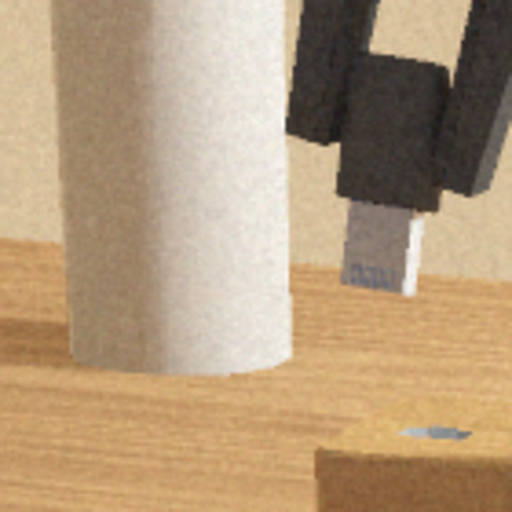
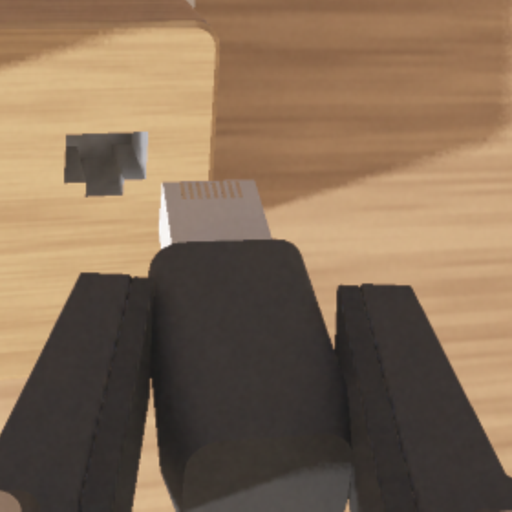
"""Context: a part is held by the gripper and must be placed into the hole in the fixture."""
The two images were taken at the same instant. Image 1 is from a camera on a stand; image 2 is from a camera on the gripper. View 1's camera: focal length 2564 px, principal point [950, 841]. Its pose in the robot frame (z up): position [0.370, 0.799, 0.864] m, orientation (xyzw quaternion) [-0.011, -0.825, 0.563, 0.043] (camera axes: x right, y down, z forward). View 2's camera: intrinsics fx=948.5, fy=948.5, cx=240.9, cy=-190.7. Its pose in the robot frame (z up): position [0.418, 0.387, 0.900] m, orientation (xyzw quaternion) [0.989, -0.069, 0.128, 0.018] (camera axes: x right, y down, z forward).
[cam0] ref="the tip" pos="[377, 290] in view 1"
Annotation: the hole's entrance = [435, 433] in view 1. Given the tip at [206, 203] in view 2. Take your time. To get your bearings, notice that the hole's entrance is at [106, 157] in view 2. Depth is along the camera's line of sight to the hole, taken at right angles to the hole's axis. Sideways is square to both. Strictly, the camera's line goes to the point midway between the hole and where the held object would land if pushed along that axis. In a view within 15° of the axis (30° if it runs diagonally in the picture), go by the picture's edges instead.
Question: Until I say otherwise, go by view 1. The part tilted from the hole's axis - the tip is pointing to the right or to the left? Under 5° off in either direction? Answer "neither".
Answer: Left
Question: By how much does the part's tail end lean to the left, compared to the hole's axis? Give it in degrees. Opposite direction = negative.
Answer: -8
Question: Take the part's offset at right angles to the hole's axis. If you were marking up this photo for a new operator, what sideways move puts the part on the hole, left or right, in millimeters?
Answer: Right, 9.9 mm
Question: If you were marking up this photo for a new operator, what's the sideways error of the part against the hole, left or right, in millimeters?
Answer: Left, 9.9 mm
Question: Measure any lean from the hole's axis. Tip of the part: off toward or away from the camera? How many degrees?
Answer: Toward, 9°
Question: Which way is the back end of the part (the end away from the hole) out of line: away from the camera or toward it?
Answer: Away from the camera
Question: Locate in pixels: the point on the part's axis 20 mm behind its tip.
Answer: [390, 176]
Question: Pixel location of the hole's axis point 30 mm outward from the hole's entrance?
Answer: [433, 267]
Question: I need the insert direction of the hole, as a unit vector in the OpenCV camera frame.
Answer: [-0.06, 0.93, 0.36]
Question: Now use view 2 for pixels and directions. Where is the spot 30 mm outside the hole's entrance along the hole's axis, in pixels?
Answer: [136, 251]
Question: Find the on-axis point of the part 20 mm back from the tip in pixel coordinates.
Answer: [230, 318]
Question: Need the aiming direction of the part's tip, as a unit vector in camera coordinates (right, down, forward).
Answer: [-0.16, -0.20, 0.97]
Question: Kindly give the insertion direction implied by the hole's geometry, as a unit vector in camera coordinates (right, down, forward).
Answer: [-0.26, -0.02, 0.97]
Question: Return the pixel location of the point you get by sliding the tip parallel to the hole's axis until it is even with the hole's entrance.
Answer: [169, 132]
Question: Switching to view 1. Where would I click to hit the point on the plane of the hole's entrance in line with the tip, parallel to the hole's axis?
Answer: [380, 433]
